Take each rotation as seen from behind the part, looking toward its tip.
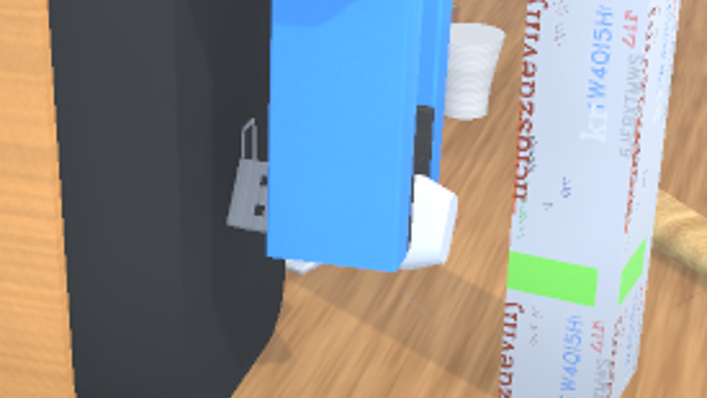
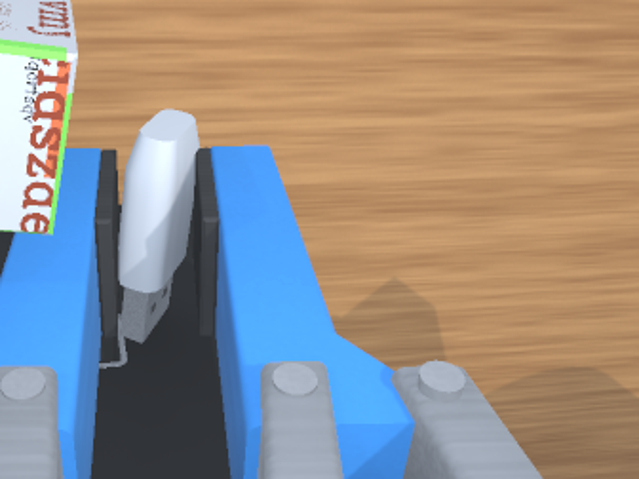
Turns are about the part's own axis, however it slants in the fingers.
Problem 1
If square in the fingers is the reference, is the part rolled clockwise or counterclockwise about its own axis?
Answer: clockwise

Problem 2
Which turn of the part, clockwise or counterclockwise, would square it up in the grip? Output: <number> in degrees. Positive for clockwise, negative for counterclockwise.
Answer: -24
